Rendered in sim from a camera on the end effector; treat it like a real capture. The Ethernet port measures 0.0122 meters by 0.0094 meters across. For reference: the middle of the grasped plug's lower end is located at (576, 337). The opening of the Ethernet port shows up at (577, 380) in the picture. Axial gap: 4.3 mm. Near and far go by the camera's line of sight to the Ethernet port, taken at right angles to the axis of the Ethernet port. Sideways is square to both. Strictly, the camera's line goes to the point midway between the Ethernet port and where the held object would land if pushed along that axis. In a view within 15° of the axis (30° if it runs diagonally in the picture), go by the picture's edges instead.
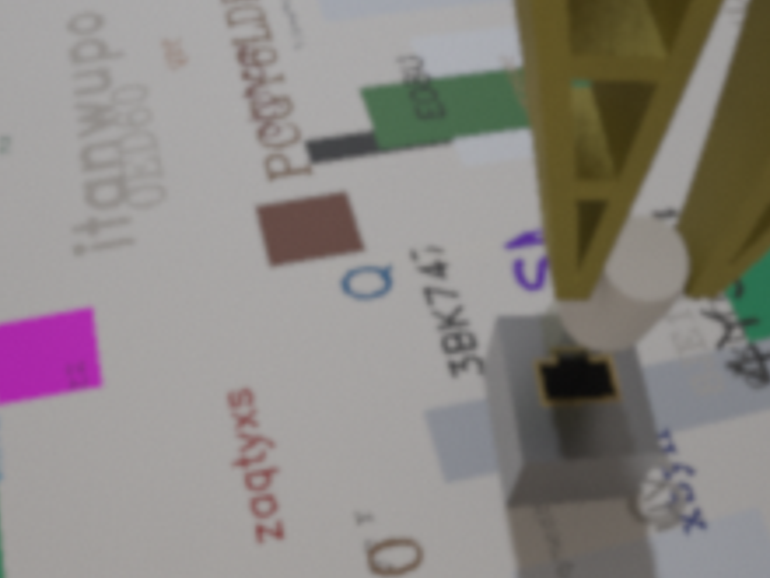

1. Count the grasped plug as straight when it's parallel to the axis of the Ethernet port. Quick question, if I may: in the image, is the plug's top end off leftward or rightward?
It is off 8° rightward.
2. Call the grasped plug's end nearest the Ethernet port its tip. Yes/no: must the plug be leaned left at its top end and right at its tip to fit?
yes
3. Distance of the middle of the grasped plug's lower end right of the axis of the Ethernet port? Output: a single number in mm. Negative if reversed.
-2.8
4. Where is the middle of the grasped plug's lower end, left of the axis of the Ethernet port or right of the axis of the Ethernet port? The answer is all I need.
left
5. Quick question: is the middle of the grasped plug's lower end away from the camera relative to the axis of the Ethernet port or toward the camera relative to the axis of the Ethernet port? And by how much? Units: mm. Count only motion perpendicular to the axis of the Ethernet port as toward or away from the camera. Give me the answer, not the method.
away, 4.7 mm
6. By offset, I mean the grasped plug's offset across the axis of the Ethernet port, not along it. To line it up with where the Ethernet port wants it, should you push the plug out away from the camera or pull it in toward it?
Pull in
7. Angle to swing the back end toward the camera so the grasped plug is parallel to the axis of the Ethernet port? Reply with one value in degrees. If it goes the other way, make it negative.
-13
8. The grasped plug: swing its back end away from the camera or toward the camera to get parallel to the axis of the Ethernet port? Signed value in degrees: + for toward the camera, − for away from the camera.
-13
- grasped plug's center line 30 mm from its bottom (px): (634, 269)
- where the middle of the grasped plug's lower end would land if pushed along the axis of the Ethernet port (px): (570, 351)
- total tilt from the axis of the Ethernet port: 15 deg
